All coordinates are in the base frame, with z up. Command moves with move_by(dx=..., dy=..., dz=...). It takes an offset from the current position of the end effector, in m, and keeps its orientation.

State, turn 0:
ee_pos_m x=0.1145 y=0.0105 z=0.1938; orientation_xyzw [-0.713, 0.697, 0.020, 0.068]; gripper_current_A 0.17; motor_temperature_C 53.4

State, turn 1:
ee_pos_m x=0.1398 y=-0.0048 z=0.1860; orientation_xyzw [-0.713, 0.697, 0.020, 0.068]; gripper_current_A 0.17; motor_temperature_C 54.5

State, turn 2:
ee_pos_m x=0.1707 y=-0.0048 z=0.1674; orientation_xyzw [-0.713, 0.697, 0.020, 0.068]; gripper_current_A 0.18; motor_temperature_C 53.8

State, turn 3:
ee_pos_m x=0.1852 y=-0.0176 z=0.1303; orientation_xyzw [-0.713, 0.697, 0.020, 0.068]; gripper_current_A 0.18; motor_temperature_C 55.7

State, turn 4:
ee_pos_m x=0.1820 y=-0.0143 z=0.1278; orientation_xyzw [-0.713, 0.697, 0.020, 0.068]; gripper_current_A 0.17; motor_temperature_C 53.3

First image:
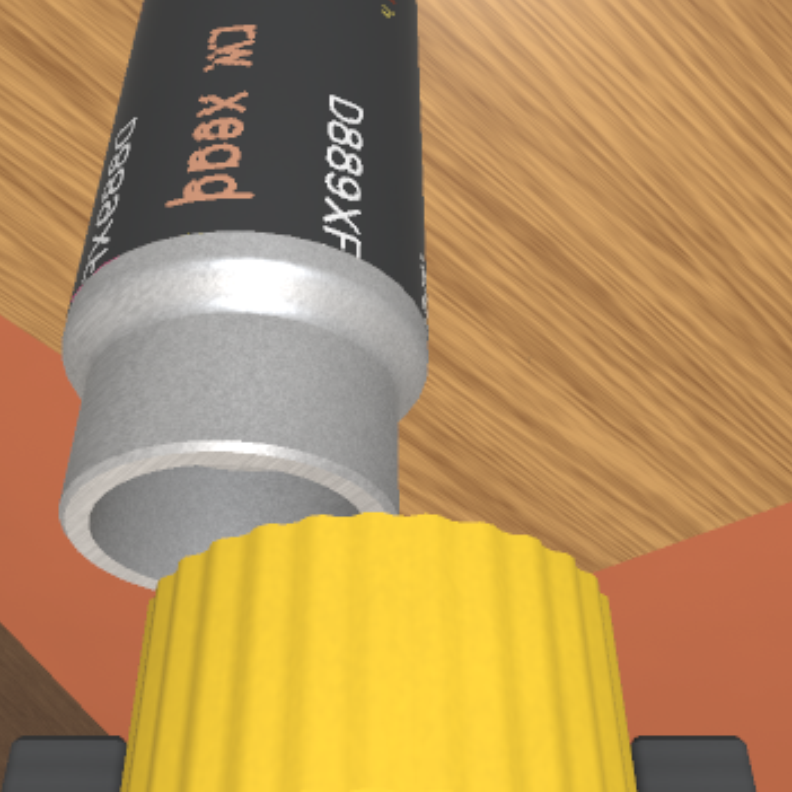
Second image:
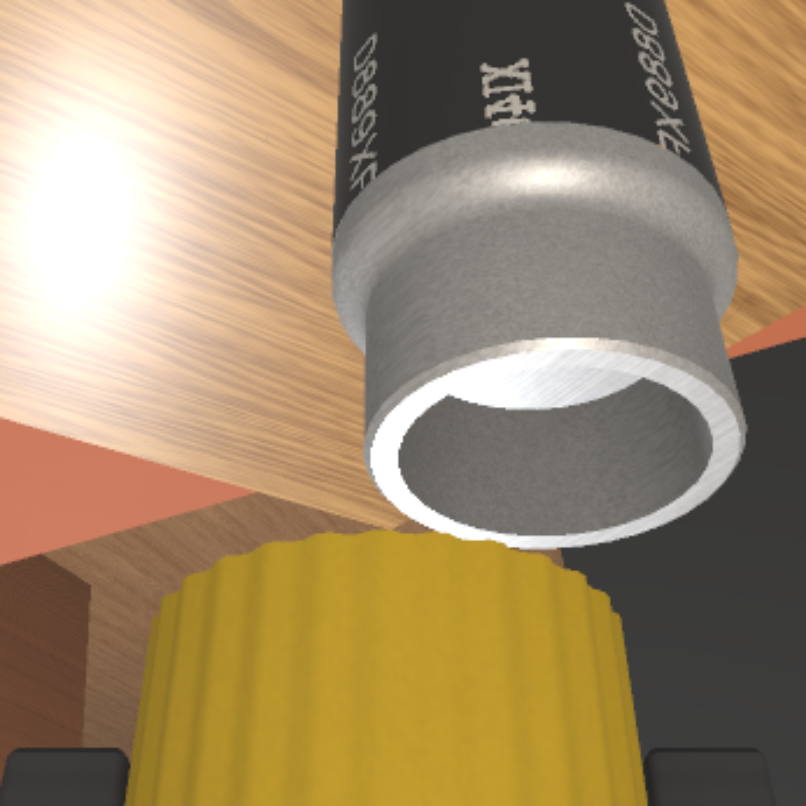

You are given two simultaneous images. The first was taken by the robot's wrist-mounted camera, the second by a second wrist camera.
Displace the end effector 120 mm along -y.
move_by(dx=0.0000, dy=-0.1200, dz=0.0000)
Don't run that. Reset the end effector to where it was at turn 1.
move_by(dx=-0.0422, dy=0.0095, dz=0.0582)
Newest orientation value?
[-0.713, 0.697, 0.020, 0.068]
